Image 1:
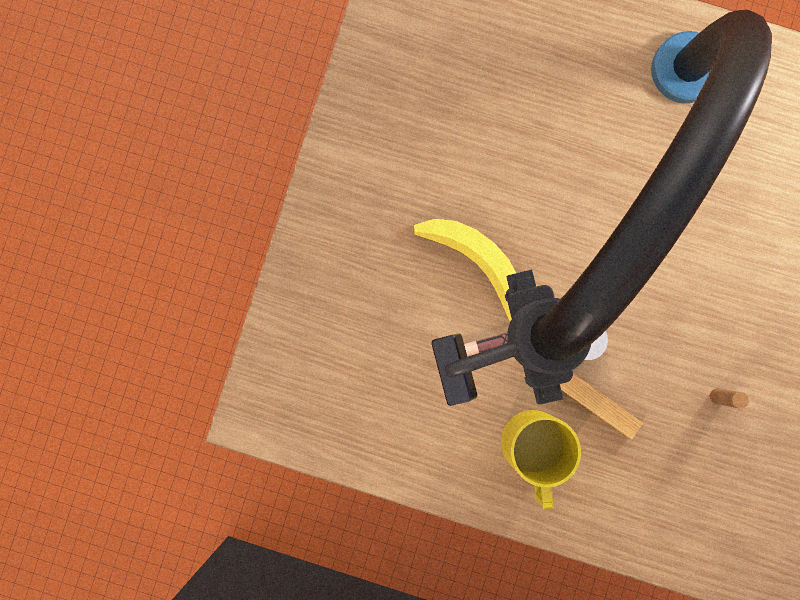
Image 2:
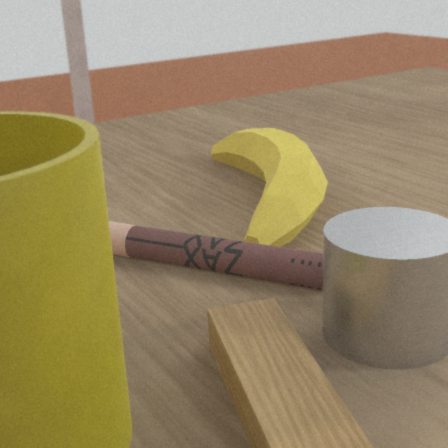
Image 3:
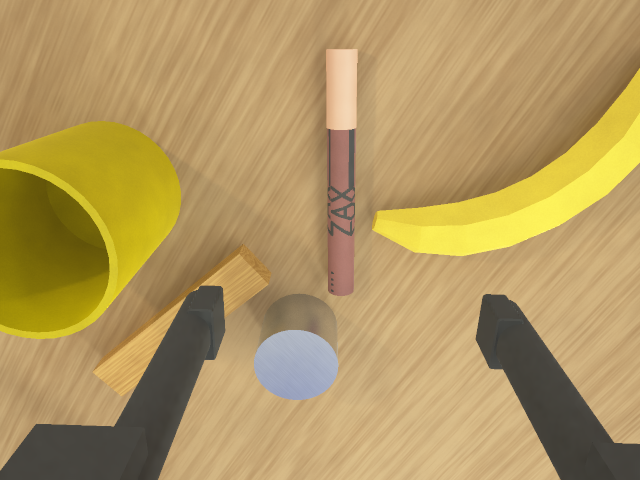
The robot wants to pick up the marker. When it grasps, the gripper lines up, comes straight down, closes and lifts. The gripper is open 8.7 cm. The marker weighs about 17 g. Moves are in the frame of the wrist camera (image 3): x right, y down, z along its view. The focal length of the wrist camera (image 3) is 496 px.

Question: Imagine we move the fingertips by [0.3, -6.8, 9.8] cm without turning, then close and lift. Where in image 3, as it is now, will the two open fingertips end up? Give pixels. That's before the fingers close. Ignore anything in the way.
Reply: [264, 158] and [425, 162]

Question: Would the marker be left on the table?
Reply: Yes
